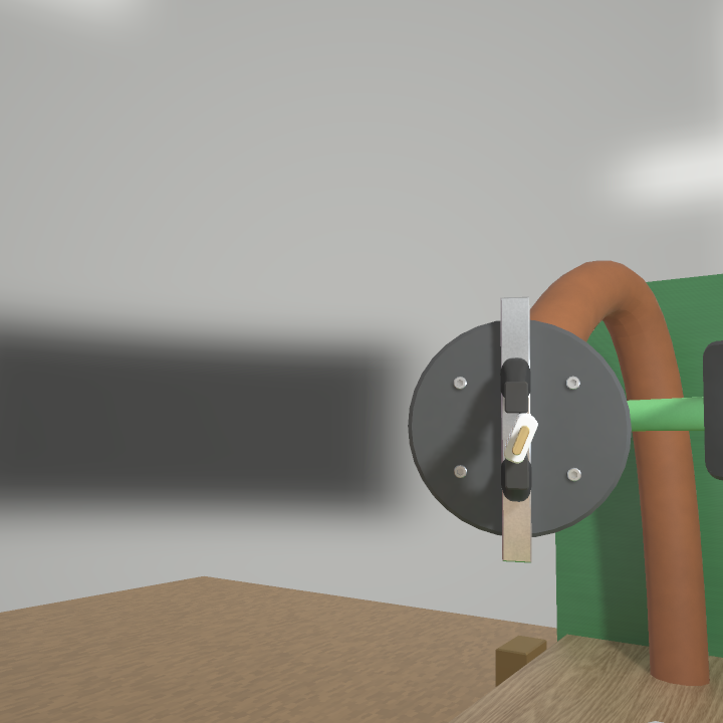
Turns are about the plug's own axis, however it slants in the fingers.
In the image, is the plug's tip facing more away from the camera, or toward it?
toward
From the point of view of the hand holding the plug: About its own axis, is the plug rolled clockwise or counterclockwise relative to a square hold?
counterclockwise
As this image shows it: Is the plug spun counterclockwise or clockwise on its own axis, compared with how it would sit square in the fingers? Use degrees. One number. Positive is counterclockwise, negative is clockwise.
-22
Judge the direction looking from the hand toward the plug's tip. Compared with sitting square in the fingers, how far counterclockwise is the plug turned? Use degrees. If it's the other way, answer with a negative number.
22
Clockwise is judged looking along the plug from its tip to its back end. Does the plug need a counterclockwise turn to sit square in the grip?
yes
